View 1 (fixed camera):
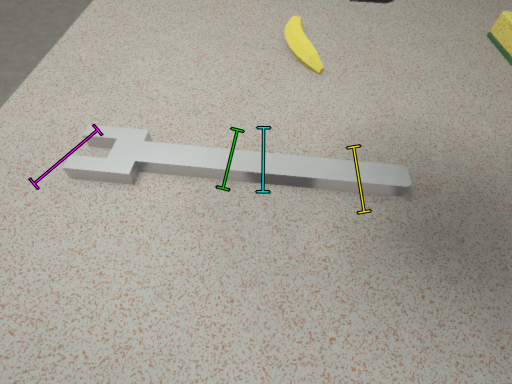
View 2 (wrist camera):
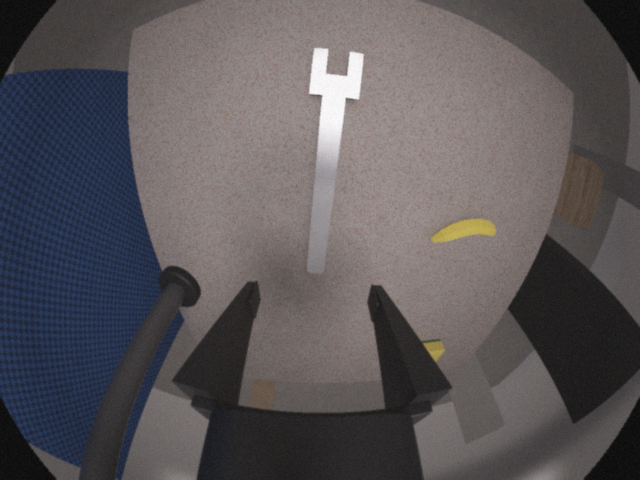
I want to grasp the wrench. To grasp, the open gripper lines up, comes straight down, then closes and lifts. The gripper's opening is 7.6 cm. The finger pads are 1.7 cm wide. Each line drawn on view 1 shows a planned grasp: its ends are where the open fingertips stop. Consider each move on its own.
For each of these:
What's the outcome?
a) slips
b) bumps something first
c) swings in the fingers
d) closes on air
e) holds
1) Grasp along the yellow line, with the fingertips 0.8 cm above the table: c
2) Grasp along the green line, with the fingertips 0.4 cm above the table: e
